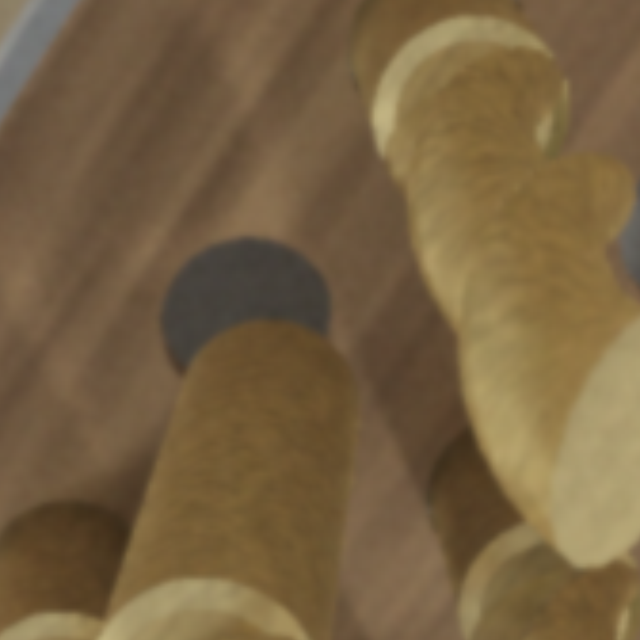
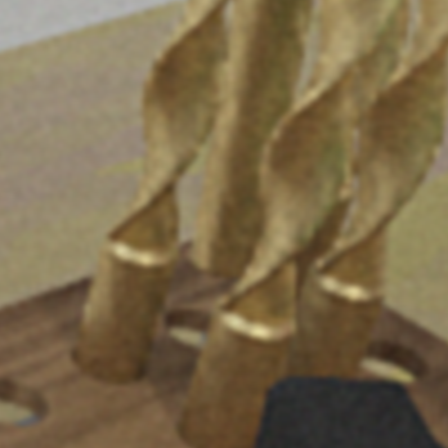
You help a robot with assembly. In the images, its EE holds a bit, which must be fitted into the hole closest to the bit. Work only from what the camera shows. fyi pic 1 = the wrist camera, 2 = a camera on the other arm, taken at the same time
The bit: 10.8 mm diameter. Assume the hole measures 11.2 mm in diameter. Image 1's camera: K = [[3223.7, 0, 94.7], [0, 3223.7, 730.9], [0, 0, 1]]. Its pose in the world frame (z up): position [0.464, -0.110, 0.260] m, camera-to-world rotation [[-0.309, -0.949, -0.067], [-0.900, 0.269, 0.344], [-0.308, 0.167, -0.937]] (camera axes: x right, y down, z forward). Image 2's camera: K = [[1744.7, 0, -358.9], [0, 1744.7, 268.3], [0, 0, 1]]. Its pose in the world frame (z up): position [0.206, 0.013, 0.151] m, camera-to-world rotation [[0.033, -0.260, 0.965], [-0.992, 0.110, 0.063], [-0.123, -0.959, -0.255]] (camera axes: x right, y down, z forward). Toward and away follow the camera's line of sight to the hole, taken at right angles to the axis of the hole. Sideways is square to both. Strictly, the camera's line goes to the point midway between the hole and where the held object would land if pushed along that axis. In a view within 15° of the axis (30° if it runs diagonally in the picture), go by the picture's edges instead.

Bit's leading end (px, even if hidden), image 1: (271, 403)
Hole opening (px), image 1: (247, 323)
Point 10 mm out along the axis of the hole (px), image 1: (253, 365)
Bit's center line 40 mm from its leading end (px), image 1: (219, 626)
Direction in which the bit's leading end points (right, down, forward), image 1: [0.11, -0.36, 0.92]
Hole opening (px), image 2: (199, 327)
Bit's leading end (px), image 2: (225, 265)
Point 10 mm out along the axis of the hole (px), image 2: (215, 274)
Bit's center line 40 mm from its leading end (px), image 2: (269, 18)
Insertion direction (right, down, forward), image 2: [-0.08, 0.85, 0.53]
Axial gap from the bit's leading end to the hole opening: 13 mm
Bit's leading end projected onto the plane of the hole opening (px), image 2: (204, 334)
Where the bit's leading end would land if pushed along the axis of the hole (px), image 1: (263, 347)

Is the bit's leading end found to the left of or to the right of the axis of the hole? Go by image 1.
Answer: Right

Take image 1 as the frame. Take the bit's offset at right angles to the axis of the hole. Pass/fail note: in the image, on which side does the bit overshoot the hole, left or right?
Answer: Right

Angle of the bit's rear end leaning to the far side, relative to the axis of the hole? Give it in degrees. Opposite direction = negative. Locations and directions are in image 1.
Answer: -1

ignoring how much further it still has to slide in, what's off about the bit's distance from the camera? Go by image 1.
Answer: it's too far

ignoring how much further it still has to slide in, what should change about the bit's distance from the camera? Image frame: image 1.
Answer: make it closer
